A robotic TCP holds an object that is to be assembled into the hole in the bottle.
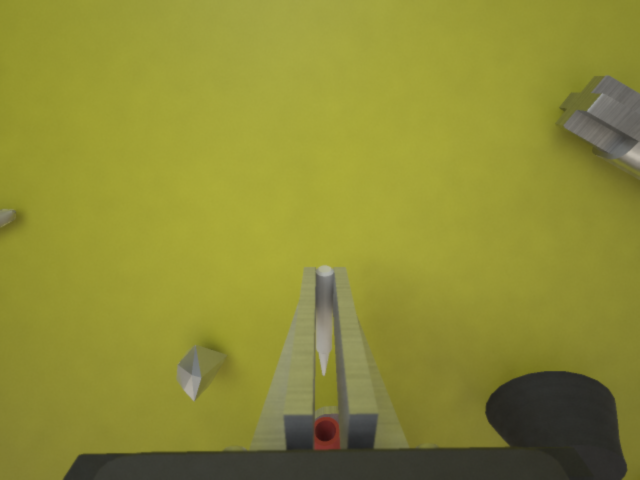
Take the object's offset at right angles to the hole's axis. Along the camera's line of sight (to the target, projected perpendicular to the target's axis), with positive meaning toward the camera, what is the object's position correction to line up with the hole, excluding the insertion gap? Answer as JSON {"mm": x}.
{"mm": 11}
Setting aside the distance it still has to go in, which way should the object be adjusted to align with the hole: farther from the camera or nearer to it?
Nearer
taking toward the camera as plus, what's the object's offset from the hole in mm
-11 mm
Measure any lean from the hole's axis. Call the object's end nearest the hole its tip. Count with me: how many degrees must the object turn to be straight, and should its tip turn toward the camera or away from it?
4 degrees, toward the camera.
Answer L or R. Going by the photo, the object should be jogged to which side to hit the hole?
L
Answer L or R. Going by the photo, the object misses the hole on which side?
R
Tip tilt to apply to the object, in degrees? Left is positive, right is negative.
-4°
